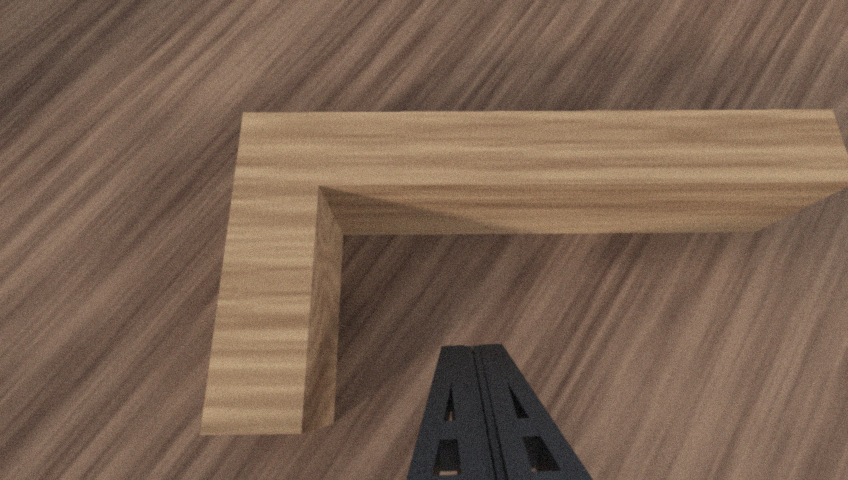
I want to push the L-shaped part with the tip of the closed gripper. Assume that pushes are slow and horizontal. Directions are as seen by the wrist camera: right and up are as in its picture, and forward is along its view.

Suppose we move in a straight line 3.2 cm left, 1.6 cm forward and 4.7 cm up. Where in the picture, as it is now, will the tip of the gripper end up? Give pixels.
(327, 137)

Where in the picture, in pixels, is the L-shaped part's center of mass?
(466, 212)

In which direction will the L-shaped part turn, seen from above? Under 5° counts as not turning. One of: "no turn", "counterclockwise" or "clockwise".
clockwise

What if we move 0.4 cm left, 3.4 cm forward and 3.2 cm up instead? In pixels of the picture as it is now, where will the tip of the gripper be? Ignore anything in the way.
(442, 208)

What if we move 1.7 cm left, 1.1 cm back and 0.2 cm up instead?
(379, 360)

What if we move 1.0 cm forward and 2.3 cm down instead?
(465, 449)
